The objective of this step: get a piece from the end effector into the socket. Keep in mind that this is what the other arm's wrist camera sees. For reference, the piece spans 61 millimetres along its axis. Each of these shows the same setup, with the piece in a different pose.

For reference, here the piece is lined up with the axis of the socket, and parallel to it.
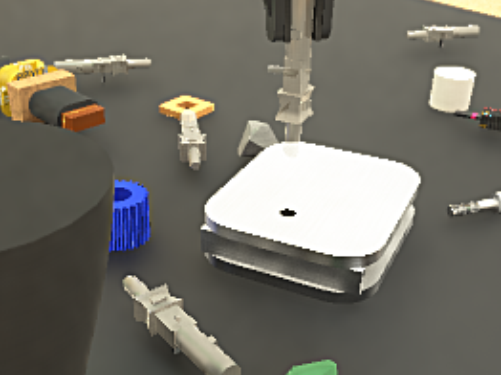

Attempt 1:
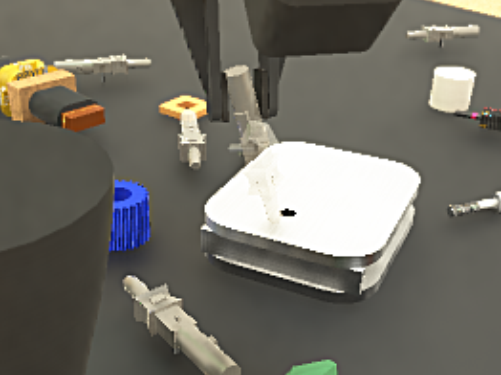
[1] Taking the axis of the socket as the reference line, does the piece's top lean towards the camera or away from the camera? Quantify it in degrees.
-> 3° towards
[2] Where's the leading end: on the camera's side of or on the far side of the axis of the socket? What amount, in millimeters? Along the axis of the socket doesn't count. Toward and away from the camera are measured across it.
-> 7.6 mm to the camera's side
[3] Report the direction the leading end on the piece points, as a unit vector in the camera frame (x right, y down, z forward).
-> [0.23, 0.81, 0.54]

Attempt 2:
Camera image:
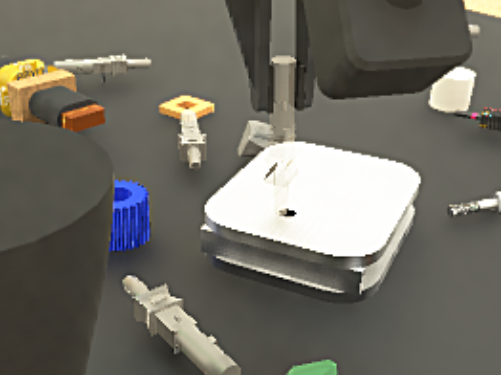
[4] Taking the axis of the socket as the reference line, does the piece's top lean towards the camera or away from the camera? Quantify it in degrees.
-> 1° towards
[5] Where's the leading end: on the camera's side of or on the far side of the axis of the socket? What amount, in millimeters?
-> 1.1 mm to the camera's side
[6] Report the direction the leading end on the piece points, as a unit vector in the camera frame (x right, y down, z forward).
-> [0.00, 0.85, 0.53]

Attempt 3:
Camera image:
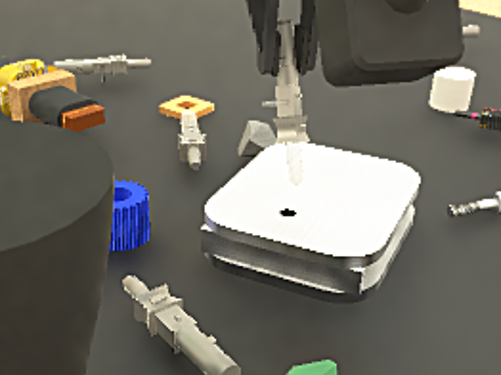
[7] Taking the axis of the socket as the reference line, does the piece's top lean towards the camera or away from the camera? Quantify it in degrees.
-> 25° away
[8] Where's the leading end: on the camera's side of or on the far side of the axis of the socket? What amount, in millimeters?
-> 2.8 mm to the far side
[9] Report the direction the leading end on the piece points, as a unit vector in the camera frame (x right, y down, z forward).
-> [0.10, 0.99, 0.11]

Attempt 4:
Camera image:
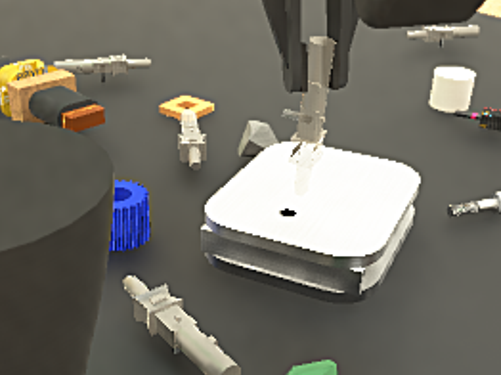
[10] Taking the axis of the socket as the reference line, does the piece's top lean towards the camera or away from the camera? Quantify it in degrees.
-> 4° towards
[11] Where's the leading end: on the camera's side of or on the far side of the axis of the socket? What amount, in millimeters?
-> 1.6 mm to the far side
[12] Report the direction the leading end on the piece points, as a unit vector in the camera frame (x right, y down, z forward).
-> [-0.08, 0.80, 0.59]
